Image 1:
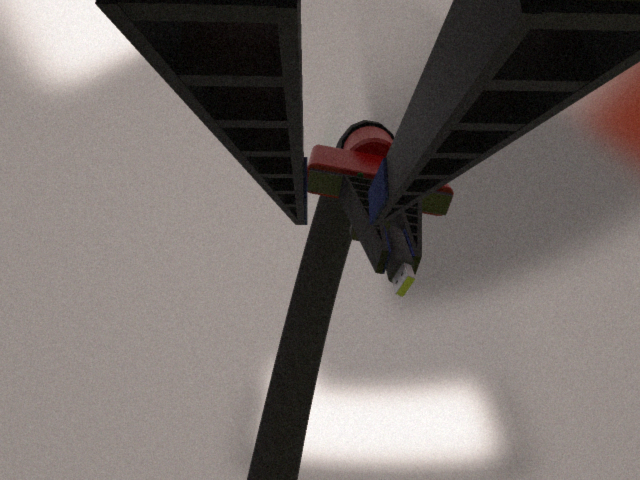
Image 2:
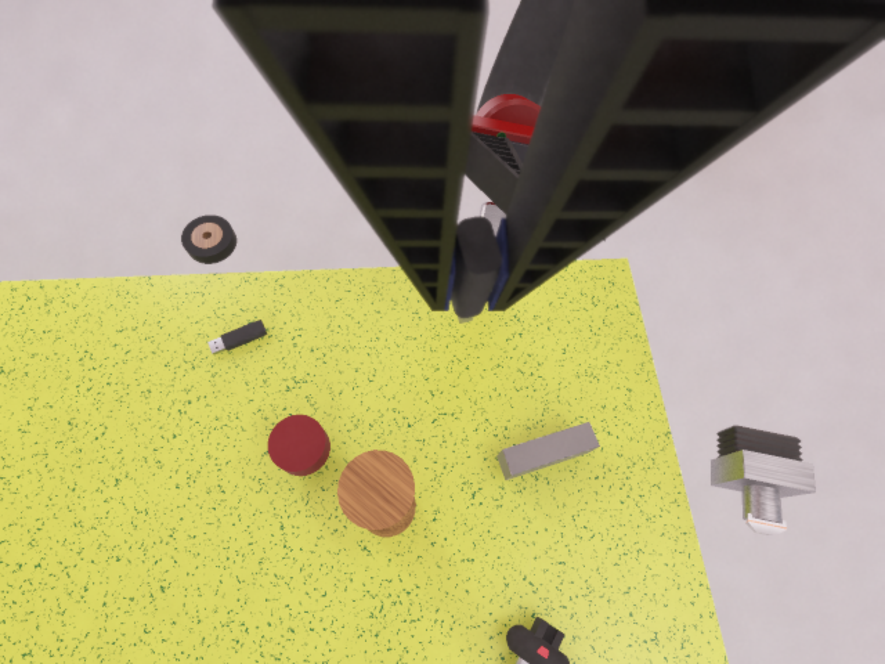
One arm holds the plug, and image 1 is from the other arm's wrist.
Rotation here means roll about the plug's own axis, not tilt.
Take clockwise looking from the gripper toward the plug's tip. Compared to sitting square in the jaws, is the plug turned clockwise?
No
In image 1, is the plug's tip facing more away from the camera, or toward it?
Toward
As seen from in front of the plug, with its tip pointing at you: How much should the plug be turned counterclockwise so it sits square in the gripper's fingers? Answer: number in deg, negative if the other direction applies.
14
